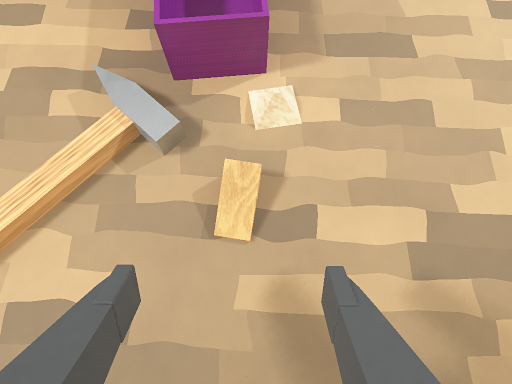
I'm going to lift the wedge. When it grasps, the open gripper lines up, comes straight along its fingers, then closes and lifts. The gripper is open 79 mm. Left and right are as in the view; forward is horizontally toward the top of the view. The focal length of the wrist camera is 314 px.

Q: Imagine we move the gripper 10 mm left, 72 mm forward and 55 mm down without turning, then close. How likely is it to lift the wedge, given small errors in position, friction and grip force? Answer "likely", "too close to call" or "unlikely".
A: too close to call
